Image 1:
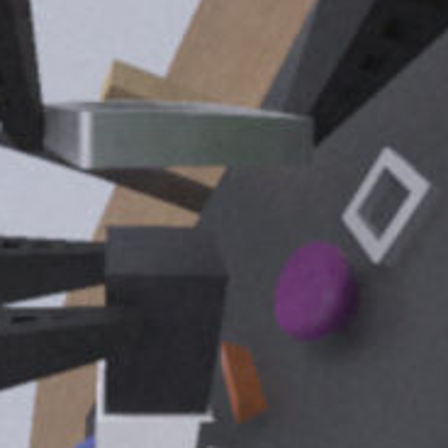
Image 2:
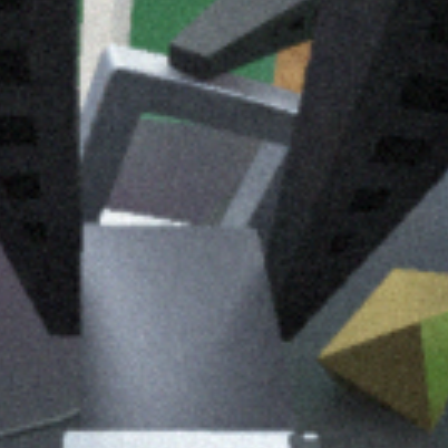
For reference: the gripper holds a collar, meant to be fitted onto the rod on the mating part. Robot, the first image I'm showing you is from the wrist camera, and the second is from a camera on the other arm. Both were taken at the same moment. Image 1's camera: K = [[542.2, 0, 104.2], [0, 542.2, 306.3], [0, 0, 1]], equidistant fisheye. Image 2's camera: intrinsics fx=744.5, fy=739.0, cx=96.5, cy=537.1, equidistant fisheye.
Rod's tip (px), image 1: [162, 247]
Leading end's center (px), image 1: [161, 149]
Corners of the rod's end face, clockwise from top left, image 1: [106, 224], [209, 226], [228, 276], [105, 273]
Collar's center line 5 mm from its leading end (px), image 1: [162, 120]
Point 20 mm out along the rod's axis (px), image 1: [168, 145]
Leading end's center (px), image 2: [190, 190]
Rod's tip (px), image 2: [164, 286]
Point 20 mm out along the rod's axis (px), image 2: [156, 200]
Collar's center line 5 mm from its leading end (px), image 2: [182, 172]
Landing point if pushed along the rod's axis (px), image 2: [202, 278]
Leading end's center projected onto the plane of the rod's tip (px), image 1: [155, 259]
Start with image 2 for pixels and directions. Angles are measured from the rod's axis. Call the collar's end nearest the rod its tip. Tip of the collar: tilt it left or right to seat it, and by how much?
Left by 7.8°
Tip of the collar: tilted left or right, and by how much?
Right by 7.8°
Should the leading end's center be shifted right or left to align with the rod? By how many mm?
Left, 5.2 mm
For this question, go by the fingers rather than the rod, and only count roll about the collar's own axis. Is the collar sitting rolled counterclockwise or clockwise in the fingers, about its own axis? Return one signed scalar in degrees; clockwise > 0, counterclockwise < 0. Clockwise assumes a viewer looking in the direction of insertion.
-16.5
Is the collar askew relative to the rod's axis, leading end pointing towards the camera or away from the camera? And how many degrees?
Away, 1.7°
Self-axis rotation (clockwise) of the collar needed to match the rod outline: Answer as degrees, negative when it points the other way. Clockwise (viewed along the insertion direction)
16.5
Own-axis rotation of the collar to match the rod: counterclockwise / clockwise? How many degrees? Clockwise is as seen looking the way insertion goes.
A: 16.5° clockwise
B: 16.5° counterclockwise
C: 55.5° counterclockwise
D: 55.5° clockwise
A
